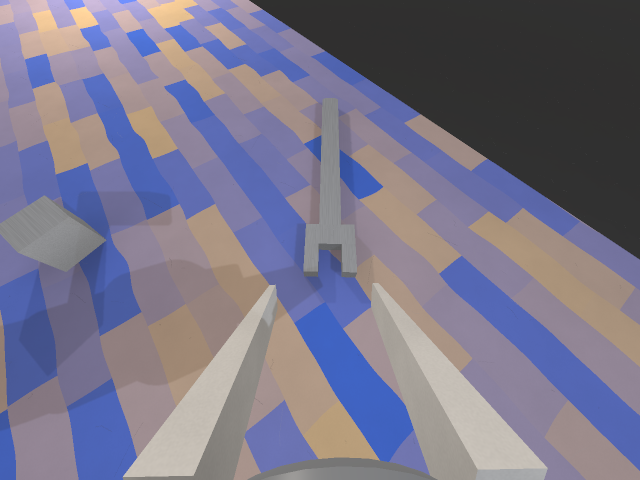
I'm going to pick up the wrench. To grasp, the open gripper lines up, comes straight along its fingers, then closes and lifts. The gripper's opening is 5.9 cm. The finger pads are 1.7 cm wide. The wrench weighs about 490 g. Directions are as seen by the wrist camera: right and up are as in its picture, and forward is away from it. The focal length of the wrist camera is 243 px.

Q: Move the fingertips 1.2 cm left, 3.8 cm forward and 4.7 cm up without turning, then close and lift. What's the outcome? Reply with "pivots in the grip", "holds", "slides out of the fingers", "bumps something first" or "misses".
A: misses
